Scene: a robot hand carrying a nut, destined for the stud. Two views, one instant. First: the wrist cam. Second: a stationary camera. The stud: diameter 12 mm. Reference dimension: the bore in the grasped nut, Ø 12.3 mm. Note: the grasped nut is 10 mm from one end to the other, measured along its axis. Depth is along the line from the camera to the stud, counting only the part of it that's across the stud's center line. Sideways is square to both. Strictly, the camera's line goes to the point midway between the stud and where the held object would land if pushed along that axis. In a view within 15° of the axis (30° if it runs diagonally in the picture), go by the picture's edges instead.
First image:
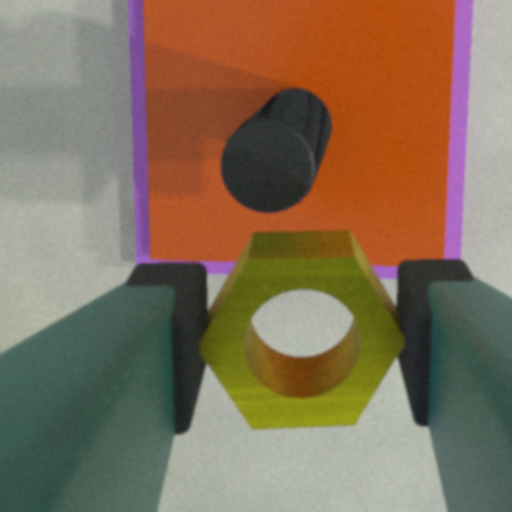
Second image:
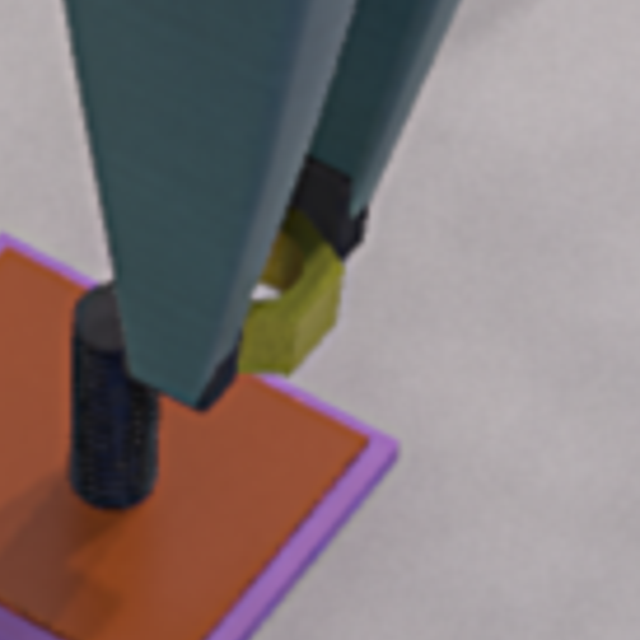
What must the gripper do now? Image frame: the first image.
Swing the nut's back end 5.2 degrees left, pivoting on its leading end. Move the nut 10.1 mm left and 13.0 mm toward the camera. Then push it straight on.

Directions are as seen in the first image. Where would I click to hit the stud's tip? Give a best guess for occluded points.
(267, 168)

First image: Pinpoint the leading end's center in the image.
(302, 308)

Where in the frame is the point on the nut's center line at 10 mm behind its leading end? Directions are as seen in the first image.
(302, 344)

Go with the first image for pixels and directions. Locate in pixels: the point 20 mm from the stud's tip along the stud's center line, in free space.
(238, 212)

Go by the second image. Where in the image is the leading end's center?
(246, 319)

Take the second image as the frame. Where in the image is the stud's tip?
(118, 314)

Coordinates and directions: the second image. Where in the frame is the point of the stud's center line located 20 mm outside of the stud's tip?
(121, 211)

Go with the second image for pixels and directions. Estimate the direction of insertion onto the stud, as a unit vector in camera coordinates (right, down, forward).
[0.04, 0.58, 0.81]

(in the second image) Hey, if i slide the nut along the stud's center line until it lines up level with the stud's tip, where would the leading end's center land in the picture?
(245, 344)

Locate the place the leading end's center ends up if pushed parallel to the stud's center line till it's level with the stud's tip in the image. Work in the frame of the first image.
(306, 292)

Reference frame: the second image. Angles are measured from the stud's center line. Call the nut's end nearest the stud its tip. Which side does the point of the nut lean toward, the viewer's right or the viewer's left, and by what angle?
The viewer's left, 3.0°
